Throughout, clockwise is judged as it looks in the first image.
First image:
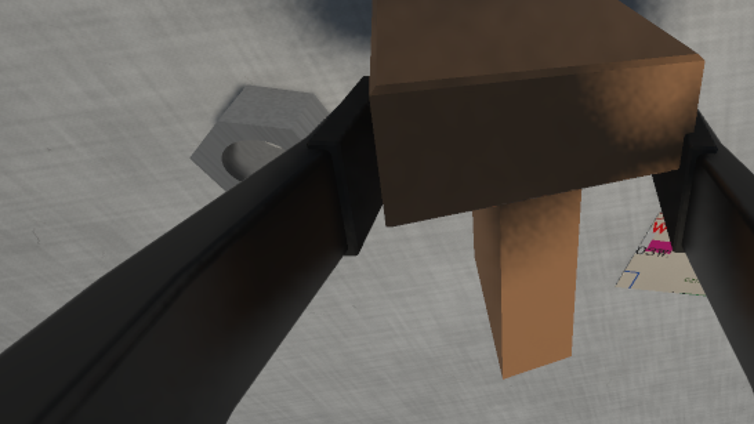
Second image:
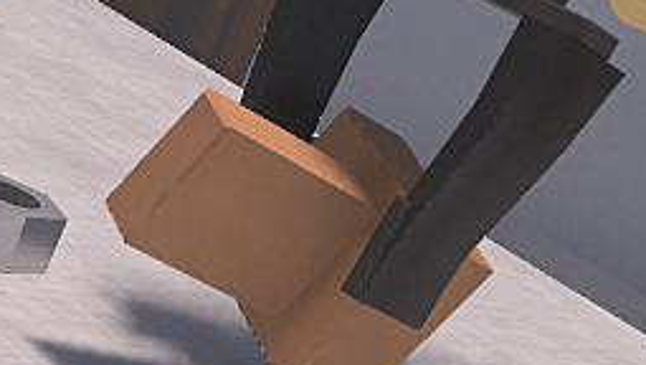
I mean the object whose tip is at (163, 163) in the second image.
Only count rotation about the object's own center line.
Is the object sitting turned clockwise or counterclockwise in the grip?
counterclockwise
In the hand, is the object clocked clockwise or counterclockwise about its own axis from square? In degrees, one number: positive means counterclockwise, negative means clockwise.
+18
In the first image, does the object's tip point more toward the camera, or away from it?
away
